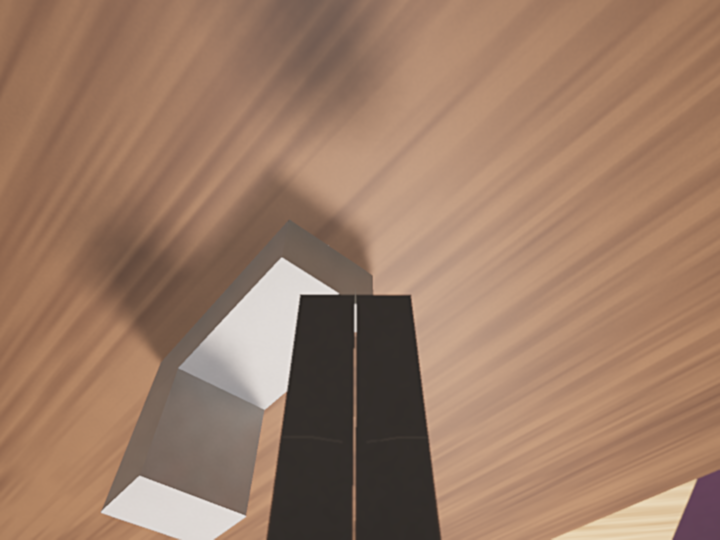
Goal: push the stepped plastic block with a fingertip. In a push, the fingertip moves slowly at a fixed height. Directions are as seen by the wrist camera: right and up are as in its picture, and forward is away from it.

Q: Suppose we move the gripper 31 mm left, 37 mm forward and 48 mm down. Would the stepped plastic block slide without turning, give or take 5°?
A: No.

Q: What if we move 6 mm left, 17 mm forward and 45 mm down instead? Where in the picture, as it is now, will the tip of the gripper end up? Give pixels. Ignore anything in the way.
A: (330, 499)

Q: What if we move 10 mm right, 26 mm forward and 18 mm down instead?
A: (394, 380)
